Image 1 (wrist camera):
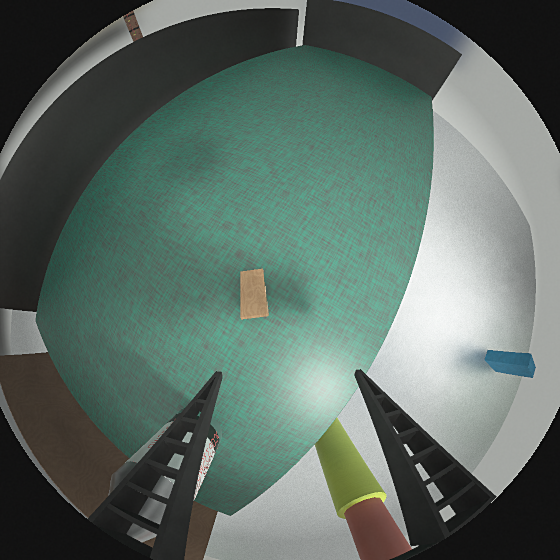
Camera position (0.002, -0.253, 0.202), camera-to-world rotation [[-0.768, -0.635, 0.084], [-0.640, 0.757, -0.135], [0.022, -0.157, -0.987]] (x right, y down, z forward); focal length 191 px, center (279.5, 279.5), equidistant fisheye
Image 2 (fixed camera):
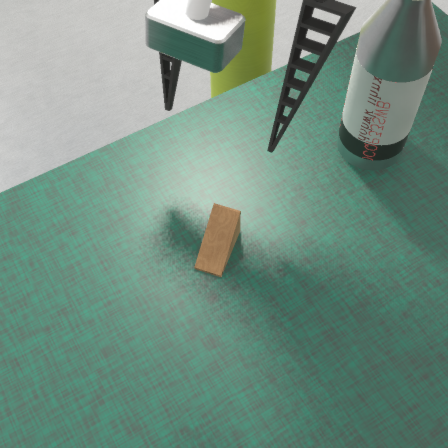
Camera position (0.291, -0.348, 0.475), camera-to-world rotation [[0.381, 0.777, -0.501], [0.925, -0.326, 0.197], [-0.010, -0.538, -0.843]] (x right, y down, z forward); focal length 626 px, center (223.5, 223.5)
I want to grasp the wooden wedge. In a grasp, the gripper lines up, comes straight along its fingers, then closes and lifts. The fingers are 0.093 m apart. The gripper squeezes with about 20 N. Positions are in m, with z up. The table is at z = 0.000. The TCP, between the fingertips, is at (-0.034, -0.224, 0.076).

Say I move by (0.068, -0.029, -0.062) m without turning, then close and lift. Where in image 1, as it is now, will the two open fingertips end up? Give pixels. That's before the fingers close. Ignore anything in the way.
(207, 288) and (298, 289)

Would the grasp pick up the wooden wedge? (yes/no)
yes

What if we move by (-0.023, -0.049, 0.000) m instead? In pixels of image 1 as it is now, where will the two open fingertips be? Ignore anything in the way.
(294, 343) and (409, 334)

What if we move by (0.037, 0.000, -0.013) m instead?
(191, 336) and (314, 340)

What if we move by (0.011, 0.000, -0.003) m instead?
(211, 363) and (343, 363)

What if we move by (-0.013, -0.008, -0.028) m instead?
(248, 367) and (357, 363)

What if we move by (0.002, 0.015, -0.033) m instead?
(220, 372) and (327, 373)

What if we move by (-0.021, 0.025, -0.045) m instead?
(236, 390) and (334, 389)

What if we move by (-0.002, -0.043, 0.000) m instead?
(263, 331) and (389, 326)
